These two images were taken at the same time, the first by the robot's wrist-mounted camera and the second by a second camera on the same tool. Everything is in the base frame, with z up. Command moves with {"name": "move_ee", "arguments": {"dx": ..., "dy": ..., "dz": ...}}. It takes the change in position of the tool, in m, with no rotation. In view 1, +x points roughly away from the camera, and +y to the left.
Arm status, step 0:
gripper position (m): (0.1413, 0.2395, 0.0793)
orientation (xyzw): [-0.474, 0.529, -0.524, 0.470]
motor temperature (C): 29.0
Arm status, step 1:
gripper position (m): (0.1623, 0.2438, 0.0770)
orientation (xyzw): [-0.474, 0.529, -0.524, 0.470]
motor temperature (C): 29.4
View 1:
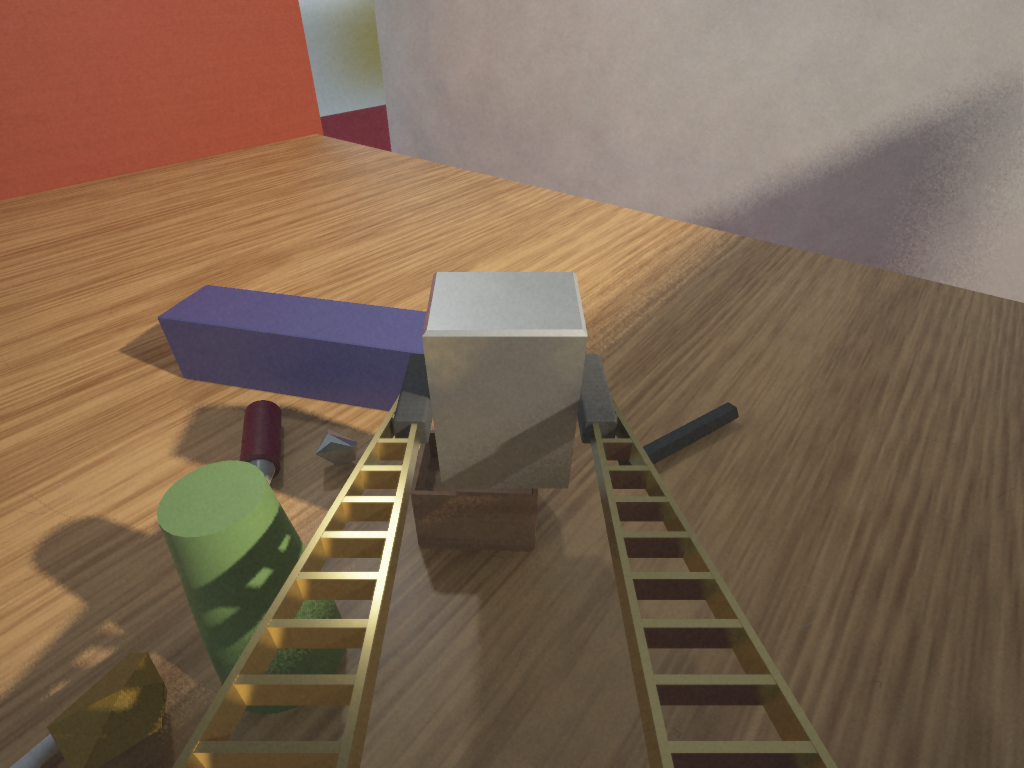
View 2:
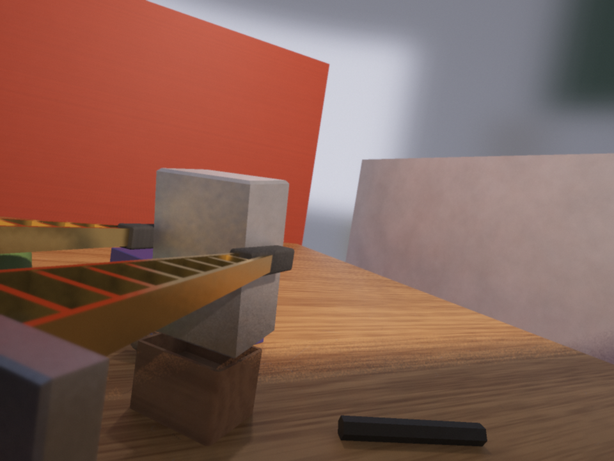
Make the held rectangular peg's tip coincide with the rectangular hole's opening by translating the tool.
{"name": "move_ee", "arguments": {"dx": 0.0089, "dy": 0.0095, "dz": -0.0106}}
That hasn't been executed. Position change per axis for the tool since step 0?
(0.0210, 0.0043, -0.0023)
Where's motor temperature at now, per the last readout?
29.4 C
